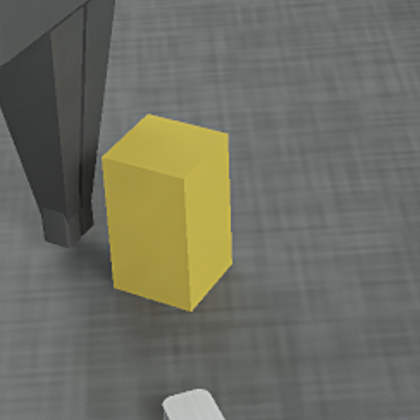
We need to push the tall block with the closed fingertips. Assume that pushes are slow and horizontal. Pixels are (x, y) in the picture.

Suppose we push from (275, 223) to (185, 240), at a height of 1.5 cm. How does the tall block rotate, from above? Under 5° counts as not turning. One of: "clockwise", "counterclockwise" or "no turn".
no turn
